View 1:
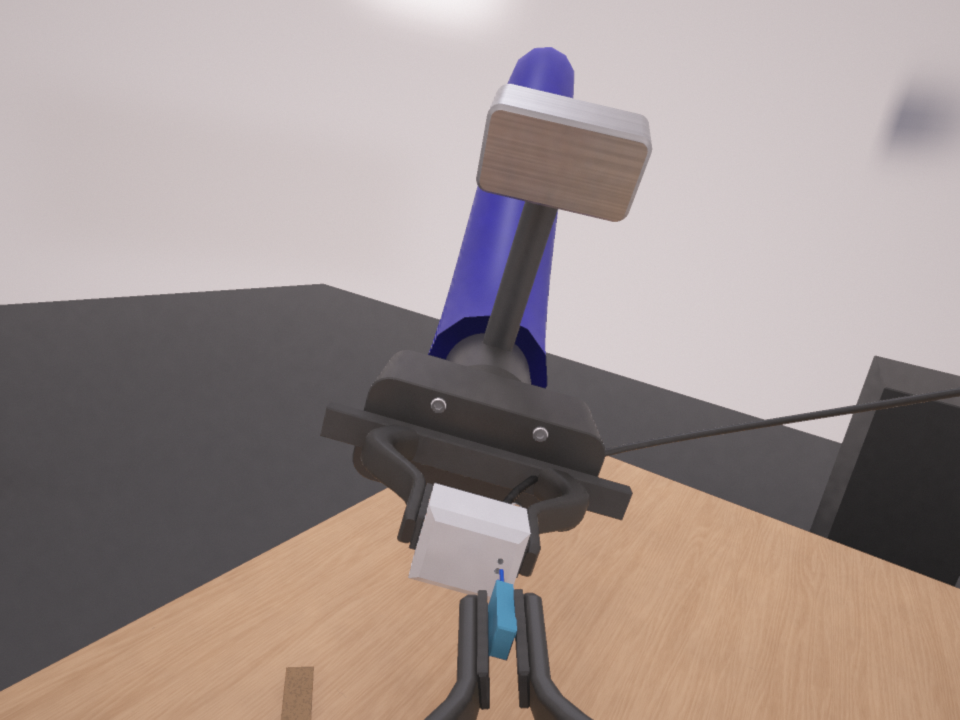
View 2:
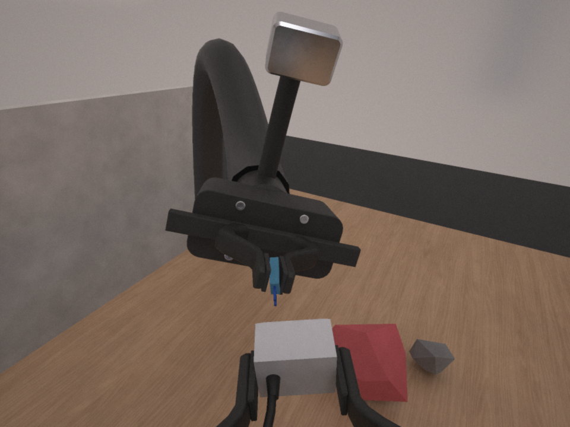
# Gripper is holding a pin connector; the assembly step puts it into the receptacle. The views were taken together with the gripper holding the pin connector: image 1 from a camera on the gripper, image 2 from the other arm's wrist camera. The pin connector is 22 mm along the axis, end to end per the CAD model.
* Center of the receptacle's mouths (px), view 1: x=498, y=566

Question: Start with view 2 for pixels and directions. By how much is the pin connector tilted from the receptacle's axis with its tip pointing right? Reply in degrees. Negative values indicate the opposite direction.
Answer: 0
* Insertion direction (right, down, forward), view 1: [0.01, -0.16, 0.99]
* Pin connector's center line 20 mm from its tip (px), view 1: x=502, y=636
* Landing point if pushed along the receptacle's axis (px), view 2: x=275, y=327
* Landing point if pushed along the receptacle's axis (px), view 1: x=498, y=551
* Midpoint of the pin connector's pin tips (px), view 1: x=499, y=576

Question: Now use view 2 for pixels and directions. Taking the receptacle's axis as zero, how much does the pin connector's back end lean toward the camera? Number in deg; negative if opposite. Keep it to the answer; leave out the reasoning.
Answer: 0

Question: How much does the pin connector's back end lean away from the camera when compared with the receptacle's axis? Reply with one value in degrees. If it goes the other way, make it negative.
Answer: 0

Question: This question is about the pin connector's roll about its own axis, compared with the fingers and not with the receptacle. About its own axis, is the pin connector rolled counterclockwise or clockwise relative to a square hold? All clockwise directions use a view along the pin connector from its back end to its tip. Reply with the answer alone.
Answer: Clockwise

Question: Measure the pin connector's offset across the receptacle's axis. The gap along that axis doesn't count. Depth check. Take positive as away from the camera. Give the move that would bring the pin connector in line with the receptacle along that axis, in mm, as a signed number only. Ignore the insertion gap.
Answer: +3.7

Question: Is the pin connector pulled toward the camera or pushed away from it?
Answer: pulled

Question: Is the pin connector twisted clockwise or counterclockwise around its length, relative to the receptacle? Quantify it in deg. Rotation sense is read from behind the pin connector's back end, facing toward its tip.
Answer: 0°

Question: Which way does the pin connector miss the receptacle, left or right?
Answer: right

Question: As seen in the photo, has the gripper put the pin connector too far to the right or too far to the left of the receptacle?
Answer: It has put it too far to the right.
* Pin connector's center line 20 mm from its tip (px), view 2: x=274, y=266

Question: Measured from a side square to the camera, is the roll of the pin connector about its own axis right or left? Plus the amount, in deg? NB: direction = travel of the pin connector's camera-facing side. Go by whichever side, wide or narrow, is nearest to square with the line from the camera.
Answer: Can't tell exactly from this view: somewhere between 18° left and 17° right. I'd look again from closer, or from another side.
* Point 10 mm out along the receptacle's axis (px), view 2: x=272, y=311
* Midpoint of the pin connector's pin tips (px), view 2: x=275, y=302
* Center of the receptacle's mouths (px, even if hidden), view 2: x=272, y=334
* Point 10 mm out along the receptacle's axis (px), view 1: x=499, y=590
